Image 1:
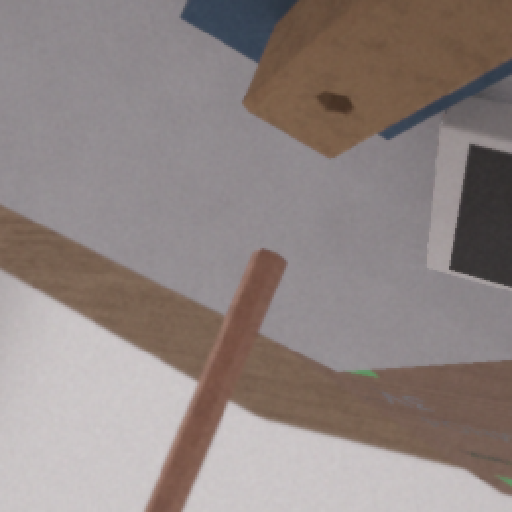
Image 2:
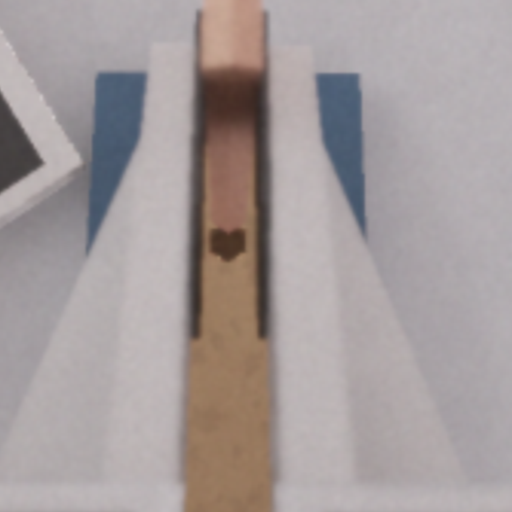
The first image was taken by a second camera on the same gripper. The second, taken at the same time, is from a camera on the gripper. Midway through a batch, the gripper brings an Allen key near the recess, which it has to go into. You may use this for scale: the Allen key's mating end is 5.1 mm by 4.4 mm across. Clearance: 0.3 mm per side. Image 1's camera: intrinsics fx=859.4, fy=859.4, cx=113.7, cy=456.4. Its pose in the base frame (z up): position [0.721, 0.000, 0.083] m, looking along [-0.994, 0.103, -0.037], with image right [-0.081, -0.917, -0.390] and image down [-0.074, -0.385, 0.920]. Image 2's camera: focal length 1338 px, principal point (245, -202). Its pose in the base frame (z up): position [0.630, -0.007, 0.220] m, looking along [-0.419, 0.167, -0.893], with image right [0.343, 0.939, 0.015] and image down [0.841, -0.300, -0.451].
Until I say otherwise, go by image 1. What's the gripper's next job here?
It's lined up and straight, so guide it straight in.

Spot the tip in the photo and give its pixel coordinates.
(270, 255)

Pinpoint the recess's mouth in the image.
(334, 104)

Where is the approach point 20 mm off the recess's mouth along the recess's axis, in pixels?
(279, 234)

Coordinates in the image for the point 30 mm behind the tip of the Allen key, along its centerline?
(187, 454)

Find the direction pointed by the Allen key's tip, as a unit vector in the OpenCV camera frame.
[0.39, -0.92, 0.04]

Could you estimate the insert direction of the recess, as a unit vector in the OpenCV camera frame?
[0.39, -0.92, 0.04]

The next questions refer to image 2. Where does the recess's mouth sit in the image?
(227, 240)

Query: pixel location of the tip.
(228, 212)

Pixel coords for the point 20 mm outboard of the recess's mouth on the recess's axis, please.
(228, 217)

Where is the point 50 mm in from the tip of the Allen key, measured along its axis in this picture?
(230, 120)

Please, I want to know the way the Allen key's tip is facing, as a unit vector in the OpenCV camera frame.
[-0.01, 0.45, 0.89]

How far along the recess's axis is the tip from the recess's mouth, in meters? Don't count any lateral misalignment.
0.023 m

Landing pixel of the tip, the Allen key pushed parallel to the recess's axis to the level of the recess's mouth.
(227, 240)

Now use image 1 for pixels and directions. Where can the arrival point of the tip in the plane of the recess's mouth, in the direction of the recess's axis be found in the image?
(334, 104)

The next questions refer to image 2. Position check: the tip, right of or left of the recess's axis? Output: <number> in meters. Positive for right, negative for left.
0.000
